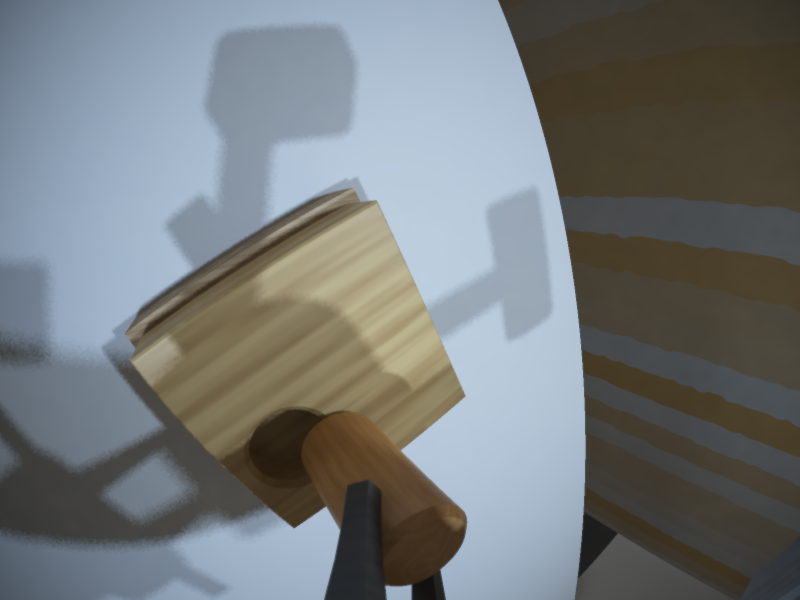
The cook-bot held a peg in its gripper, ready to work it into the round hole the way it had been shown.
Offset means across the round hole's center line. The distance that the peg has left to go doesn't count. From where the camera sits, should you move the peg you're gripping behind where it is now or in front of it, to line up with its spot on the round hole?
In front
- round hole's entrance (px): [292, 450]
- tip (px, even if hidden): [339, 445]
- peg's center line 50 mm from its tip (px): [424, 553]
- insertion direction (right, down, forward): [-0.50, -0.19, 0.85]
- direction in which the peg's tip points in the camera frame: [-0.50, -0.19, 0.85]

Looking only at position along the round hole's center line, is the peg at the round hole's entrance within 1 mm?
yes
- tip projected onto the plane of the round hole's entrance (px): [339, 445]
